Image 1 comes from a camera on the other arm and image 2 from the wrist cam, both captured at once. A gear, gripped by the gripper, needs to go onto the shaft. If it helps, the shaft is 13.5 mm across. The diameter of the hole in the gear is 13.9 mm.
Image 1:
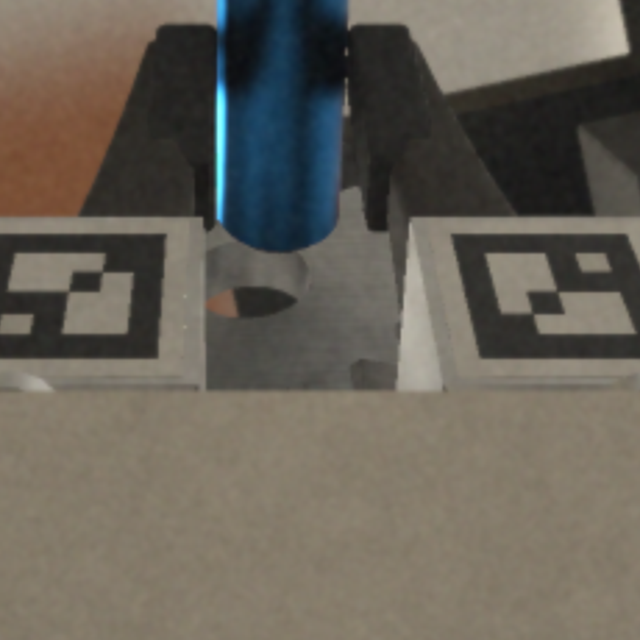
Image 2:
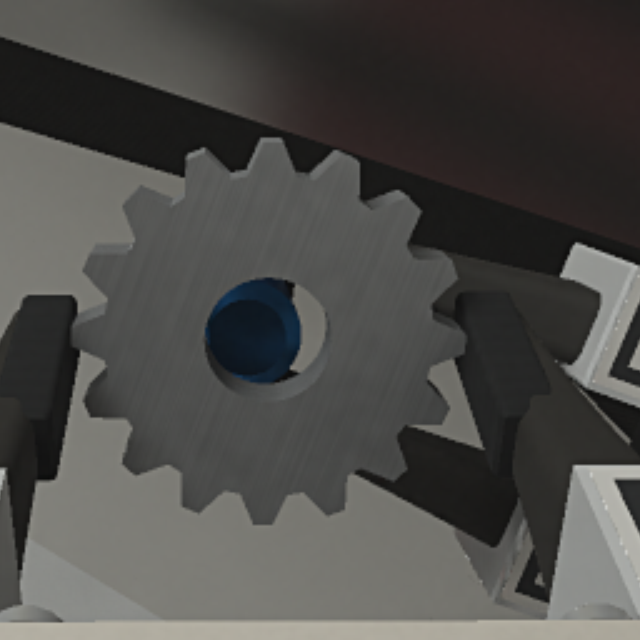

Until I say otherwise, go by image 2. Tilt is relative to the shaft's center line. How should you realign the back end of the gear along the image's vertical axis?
Tilt it up

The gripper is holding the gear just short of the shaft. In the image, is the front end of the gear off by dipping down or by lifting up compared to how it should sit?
up

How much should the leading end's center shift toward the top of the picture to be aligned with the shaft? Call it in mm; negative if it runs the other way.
-3

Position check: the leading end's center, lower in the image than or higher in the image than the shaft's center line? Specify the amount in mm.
3 mm higher
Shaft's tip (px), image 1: (278, 226)
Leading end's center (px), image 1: (249, 277)
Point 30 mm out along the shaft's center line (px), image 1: (273, 421)
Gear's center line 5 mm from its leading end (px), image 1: (250, 311)
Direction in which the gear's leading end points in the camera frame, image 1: [-0.05, -0.88, -0.47]
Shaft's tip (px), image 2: (247, 337)
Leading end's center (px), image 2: (265, 325)
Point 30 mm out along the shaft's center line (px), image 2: (254, 398)
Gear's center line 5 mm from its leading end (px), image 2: (267, 335)
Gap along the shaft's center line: 6 mm
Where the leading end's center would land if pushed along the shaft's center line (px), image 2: (263, 315)
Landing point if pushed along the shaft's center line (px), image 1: (249, 231)
